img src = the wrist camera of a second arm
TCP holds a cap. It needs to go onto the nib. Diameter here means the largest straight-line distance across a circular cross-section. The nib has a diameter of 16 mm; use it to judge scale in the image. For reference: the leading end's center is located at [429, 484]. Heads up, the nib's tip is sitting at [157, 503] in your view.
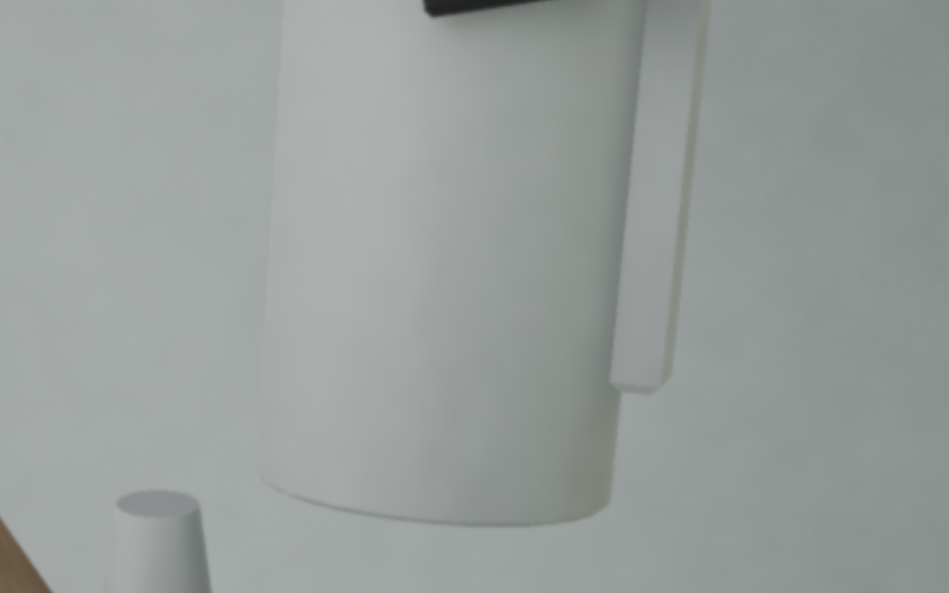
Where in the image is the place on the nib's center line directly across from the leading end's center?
[158, 483]
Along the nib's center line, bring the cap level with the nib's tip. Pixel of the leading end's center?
[428, 504]
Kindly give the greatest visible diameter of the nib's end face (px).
84 px
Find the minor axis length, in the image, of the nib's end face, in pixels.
28 px
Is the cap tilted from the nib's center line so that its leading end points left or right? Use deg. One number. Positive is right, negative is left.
-2
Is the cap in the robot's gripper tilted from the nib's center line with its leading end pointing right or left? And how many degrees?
Left, 2 deg
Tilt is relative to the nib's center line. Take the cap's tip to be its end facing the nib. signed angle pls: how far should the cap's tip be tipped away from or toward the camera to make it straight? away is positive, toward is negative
+6°
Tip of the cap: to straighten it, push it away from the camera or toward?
Away
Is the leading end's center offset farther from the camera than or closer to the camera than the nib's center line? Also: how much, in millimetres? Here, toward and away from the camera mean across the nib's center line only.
Farther, 1.8 mm
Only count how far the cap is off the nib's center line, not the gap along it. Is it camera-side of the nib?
No.
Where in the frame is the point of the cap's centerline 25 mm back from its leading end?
[464, 33]
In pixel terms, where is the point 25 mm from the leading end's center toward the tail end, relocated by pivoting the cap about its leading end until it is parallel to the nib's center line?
[456, 30]
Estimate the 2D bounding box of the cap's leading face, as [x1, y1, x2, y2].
[256, 450, 609, 528]
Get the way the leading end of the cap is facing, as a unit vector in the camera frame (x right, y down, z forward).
[-0.05, 0.99, 0.15]
